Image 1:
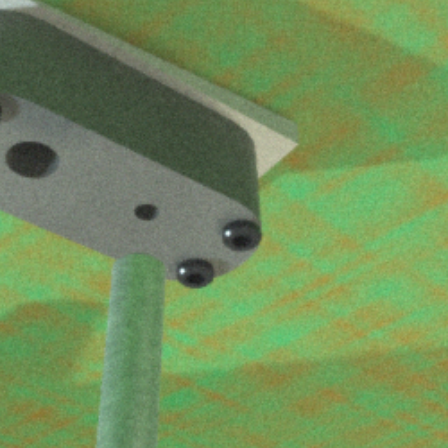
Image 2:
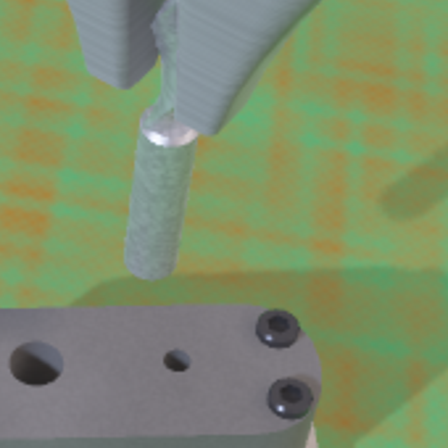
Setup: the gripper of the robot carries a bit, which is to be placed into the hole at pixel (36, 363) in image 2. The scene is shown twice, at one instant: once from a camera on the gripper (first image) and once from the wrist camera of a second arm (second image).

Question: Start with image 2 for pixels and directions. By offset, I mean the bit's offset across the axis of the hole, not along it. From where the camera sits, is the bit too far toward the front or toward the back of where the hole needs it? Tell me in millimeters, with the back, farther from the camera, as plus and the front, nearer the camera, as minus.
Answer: +8 mm

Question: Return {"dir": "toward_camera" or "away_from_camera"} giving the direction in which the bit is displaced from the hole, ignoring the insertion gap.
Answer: {"dir": "away_from_camera"}

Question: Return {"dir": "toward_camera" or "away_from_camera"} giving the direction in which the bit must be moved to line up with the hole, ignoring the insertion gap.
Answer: {"dir": "toward_camera"}

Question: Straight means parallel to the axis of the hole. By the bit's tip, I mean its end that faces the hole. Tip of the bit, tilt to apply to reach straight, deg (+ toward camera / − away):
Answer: 3°

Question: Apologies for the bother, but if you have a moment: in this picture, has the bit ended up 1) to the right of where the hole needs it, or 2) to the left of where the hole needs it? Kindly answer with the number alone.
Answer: 1

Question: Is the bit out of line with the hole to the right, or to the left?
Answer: right

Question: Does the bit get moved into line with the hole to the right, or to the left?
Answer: left
